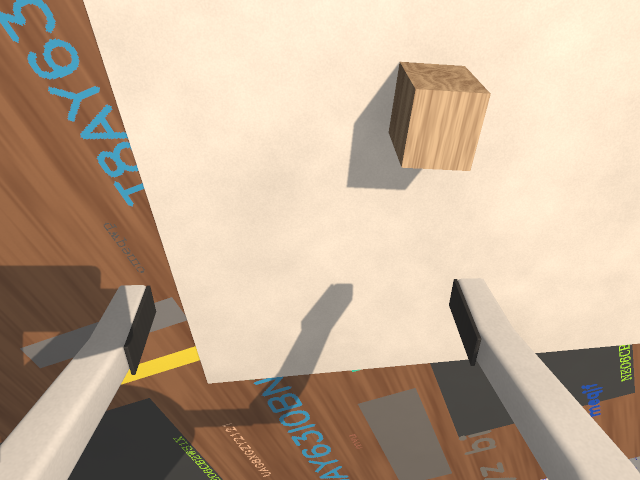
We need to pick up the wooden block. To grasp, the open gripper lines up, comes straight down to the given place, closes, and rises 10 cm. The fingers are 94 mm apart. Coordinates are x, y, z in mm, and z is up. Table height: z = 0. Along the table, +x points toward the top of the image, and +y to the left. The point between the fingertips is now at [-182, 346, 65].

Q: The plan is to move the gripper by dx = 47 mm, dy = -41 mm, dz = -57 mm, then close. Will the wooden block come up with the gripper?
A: Yes
